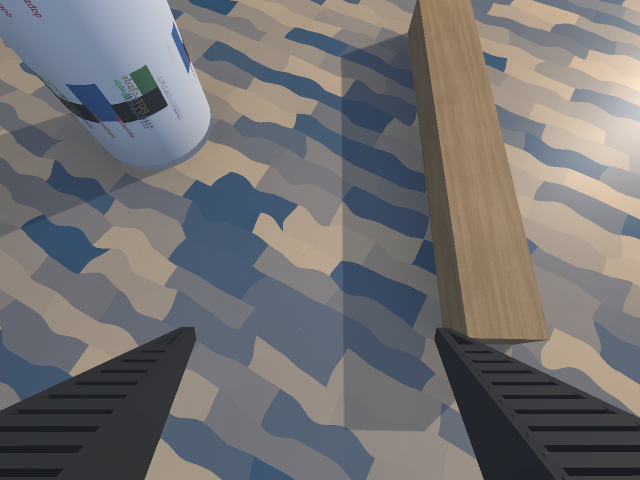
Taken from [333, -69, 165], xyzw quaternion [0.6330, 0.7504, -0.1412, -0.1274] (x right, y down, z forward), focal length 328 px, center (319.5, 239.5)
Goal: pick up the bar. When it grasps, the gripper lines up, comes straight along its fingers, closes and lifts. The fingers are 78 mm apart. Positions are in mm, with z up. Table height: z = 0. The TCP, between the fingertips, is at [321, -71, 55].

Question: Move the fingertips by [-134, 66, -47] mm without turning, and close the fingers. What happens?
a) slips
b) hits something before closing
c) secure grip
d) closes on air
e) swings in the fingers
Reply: c

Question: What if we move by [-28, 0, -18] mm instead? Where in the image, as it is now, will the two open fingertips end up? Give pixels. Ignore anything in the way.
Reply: [231, 268] and [422, 269]

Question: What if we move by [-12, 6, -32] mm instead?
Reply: [243, 314] and [425, 315]
